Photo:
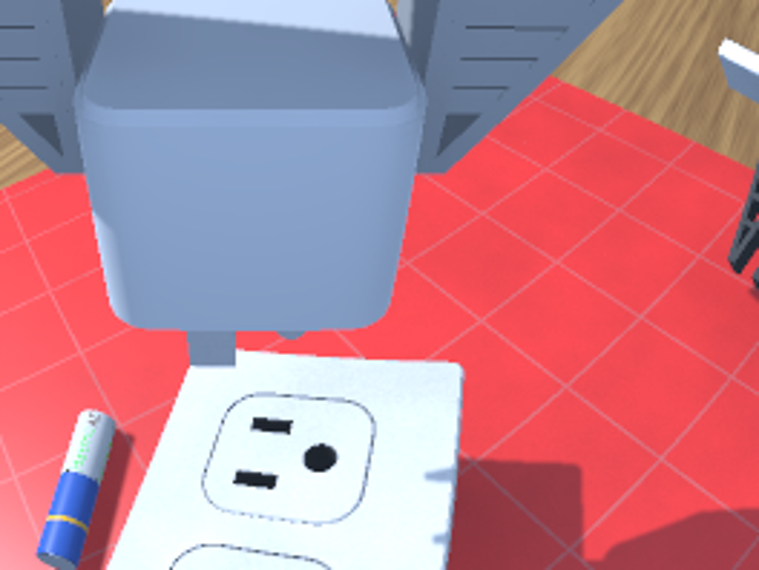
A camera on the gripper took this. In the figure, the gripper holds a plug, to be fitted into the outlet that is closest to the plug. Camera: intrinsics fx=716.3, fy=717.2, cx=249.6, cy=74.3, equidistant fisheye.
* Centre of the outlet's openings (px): (289, 454)
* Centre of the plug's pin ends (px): (250, 329)
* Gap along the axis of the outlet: 4.26 cm
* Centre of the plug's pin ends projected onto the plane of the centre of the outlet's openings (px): (291, 470)
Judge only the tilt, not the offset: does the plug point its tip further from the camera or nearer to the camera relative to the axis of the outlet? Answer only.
Further
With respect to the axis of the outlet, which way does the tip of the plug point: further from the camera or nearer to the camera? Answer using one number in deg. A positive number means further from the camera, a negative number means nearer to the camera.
5
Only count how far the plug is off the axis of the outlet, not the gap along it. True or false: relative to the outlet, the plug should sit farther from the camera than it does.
True
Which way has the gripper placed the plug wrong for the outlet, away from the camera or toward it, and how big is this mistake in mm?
Toward the camera, 3.5 mm.
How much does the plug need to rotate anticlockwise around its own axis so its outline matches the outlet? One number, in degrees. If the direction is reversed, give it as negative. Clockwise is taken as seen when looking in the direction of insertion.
-15
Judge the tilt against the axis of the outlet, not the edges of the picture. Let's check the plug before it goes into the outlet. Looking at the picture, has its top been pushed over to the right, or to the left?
Right
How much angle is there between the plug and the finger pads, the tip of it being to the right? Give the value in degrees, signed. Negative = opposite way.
0
